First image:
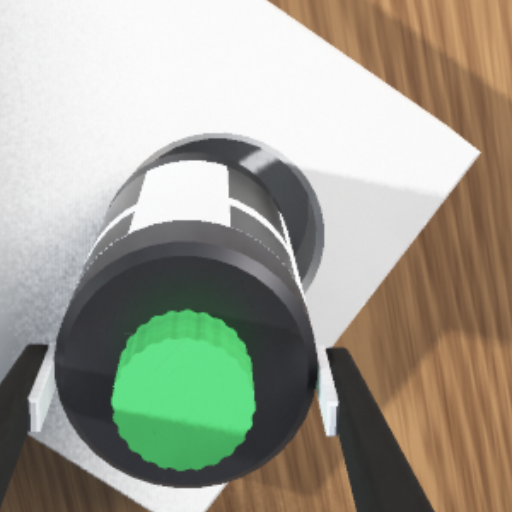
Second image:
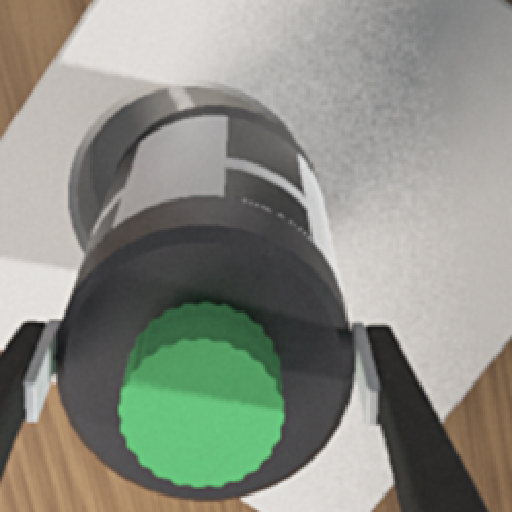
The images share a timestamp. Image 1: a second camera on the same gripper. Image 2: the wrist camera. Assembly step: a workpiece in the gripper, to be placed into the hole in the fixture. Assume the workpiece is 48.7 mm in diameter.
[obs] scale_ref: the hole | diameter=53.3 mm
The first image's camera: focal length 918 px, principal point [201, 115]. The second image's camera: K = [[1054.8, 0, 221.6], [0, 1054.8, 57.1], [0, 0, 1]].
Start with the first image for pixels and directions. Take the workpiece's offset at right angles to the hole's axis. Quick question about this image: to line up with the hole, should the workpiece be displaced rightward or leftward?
It should be displaced rightward.
